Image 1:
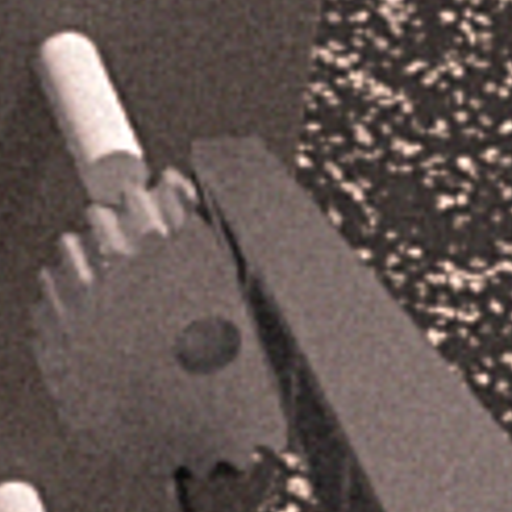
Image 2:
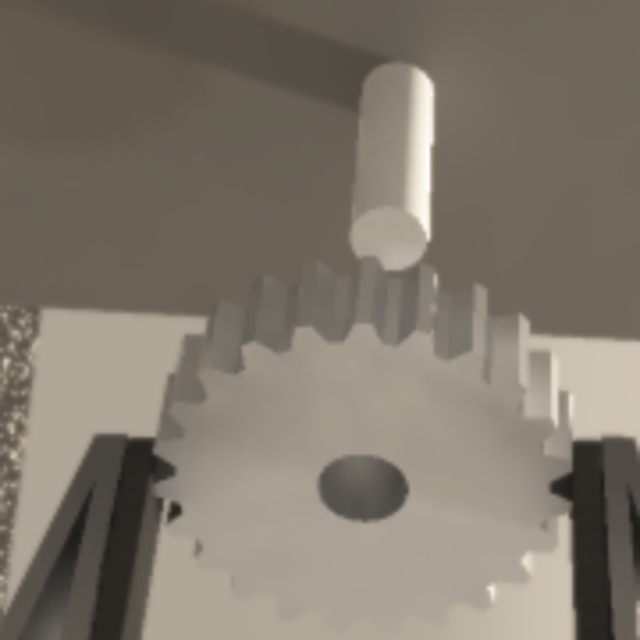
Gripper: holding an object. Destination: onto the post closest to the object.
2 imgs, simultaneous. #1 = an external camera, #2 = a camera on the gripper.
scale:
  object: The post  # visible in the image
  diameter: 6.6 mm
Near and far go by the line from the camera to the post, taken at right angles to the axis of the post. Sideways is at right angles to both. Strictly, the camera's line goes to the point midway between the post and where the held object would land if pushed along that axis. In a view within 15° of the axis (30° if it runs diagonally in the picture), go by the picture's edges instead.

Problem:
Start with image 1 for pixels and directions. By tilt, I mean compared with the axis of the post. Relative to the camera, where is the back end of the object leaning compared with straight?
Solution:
Away from the camera

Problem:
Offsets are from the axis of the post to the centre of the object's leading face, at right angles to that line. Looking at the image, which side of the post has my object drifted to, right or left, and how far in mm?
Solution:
Right, 1.4 mm

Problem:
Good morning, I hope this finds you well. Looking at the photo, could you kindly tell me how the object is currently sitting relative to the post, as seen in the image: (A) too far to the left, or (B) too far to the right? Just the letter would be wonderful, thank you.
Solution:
B

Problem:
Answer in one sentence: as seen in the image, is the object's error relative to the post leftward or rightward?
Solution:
Its error is rightward.

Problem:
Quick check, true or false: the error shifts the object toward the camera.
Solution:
False

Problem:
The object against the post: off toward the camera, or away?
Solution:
away

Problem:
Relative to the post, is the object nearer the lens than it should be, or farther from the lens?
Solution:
Farther
